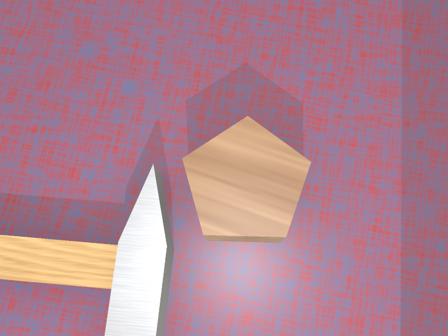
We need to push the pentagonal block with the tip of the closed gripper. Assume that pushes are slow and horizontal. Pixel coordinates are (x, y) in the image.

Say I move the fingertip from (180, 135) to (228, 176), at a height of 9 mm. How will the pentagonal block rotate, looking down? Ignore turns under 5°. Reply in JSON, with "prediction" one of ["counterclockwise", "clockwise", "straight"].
{"prediction": "straight"}
